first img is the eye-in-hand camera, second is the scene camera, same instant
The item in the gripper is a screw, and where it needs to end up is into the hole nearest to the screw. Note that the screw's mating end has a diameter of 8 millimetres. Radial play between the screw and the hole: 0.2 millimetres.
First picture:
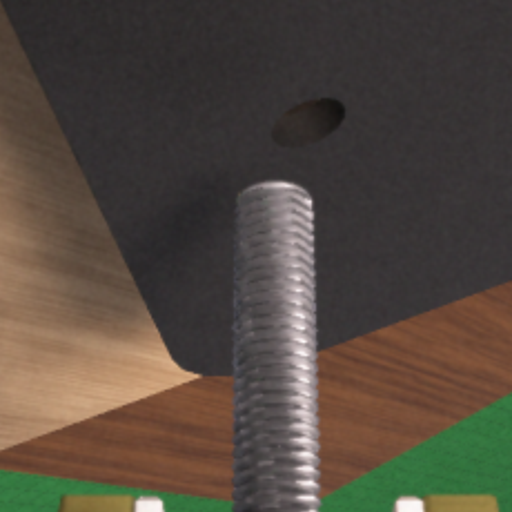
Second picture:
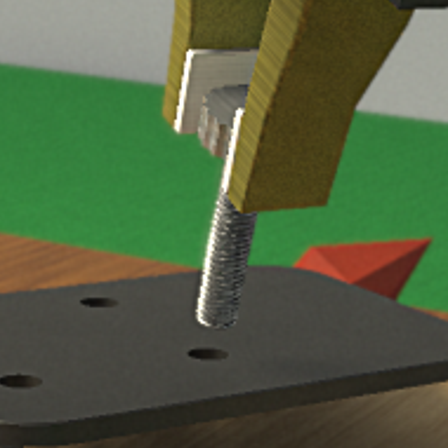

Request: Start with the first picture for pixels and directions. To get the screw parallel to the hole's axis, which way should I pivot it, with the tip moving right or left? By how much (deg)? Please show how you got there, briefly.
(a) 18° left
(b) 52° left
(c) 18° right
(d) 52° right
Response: Tip at (273, 200)
30 mm back along its center line: (276, 488)
If it were straight, that would be at (383, 474)
The difference has a component of 103.5 px left
At about 11.3 px/mm, that's 103.5 / 11.3 = 9.2 mm
Its back end leans asin(9.2 / 30) = 18° that way, so its tip points right
=> a
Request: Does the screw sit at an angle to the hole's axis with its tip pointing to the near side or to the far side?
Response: far side
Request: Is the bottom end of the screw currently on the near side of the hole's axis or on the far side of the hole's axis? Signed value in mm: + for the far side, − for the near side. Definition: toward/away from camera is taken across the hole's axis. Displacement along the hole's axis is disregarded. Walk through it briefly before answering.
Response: The first picture: tip at (273, 200), hole at (308, 123)
The second picture: tip at (215, 318), hole at (208, 354)
Let g be the gap along the axis, d the offset away from the first picture's camera, and s the offset to the right in the first picture
s ≈ -6.5 mm
In the first picture it looks 5.7 mm out along the axis: 0.85 g + 0.52 d + 0.01 s = 5.7
In the second picture it looks 1.2 mm across the axis (right is positive): 0.76 d - 0.65 s = 1.2
Solving: g = 9.2 mm, d = -4.0 mm
=> -4.0
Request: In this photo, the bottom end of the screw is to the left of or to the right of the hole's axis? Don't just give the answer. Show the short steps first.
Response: Tip at (273, 200), hole at (308, 123)
Gap along the axis ≈ 9.2 mm
Pushed straight in, it lands at (244, 128)
Its miss has a component of 61.3 px left
Scale that way ≈ 9.47 px/mm
Offset = 61.3 / 9.47 = 6.5 mm
=> left
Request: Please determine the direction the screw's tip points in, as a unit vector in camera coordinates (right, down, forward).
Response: [0.00, -0.83, 0.55]
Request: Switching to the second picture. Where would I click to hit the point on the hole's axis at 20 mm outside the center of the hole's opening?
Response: (212, 253)
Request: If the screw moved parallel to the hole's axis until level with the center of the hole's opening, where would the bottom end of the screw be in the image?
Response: (213, 365)
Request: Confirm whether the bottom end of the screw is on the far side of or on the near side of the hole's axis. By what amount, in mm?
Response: 7.5 mm to the near side
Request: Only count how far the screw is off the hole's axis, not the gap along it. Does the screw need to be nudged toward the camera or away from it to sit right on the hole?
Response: Away from it
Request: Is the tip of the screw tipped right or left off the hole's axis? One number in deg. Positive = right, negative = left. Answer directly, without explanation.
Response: -7
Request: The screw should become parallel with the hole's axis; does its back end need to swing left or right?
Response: left
